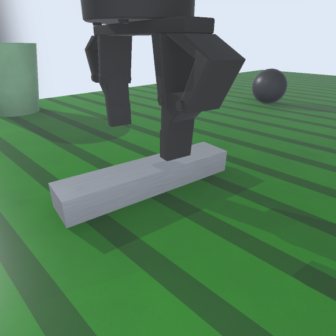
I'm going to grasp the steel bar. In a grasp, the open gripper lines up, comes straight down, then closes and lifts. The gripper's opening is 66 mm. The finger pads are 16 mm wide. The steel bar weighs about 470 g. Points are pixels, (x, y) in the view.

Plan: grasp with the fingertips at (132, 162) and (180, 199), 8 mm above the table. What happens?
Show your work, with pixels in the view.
Way in: clear.
The fingers overlap it by 9 mm from their tips.
Width at the pads: 26 mm
Once gripped, the pads press on it head-on.
Weight: about 470 g
Center of mass: (149, 175), 1 mm horizontally from the middle of where it's gripped
The pads can hold that.
Answer: It's held firmly, and lifts cleanly.
